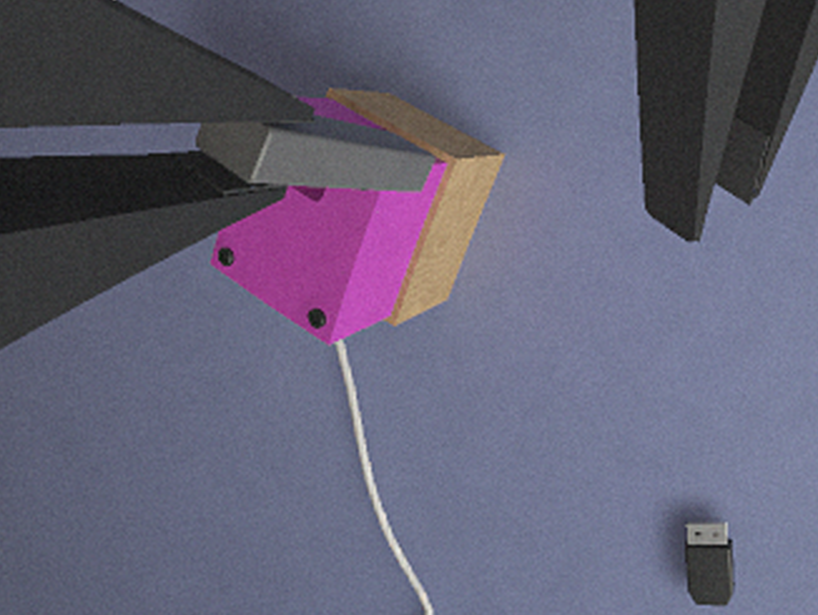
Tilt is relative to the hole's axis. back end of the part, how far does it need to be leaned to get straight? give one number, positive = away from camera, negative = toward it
+3°
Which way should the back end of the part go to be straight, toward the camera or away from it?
Away from the camera, by 3°.
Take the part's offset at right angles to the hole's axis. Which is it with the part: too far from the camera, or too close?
Too close to the camera, 35.7 mm.
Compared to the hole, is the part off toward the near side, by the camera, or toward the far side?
Toward the near side, 35.7 mm.
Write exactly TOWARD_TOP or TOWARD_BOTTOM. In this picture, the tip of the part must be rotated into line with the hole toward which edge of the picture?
TOWARD_TOP
